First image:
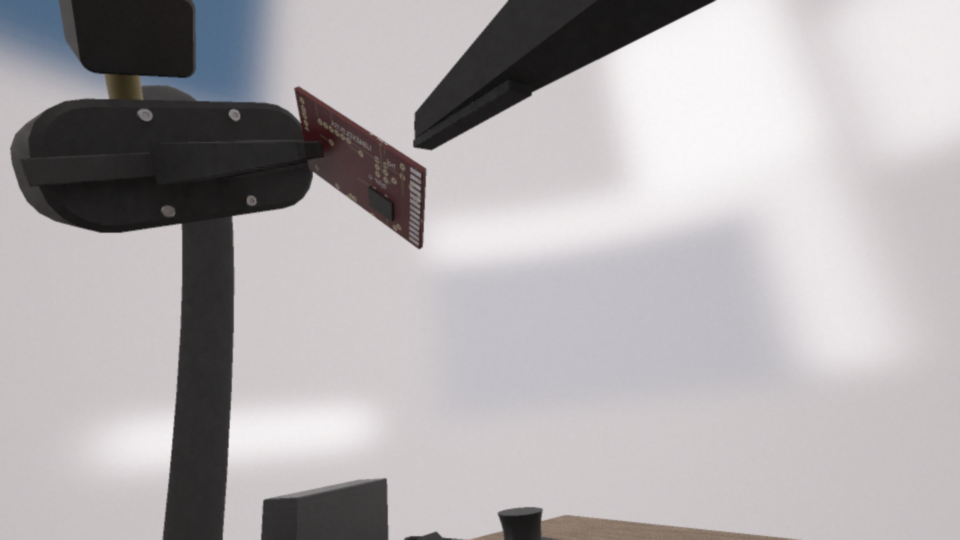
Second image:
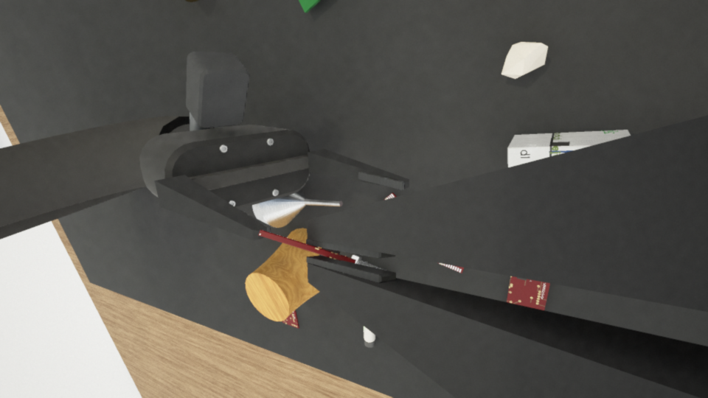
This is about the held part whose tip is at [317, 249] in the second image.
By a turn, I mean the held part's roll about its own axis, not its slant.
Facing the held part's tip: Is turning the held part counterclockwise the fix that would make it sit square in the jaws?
no
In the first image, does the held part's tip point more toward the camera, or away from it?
toward
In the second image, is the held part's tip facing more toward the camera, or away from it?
away
